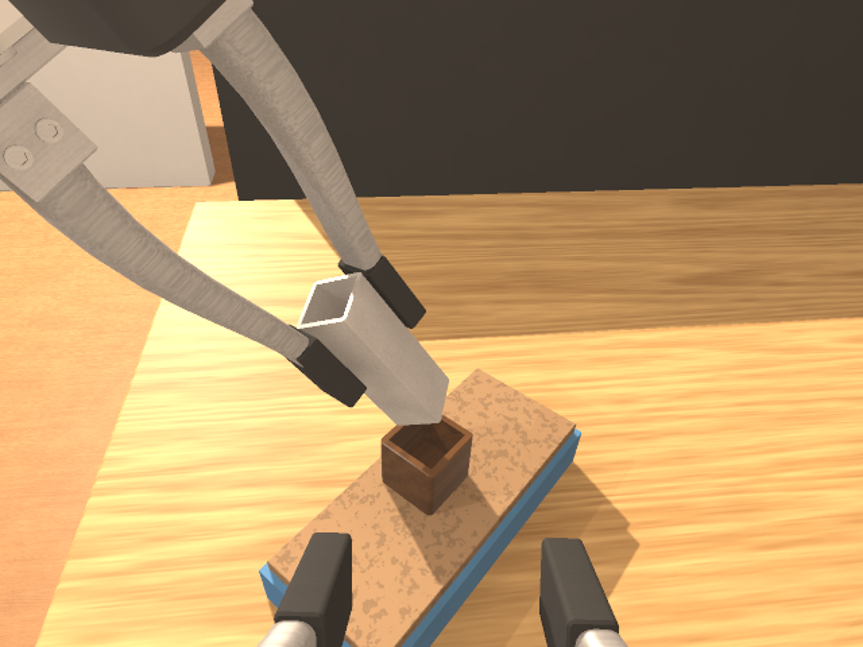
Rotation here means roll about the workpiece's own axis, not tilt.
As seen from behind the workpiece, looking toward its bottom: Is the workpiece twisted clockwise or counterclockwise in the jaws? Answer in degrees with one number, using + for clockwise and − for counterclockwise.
-28
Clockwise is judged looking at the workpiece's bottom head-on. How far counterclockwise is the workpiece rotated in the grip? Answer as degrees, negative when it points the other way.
-28
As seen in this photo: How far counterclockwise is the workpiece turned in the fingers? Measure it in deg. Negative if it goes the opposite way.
+28
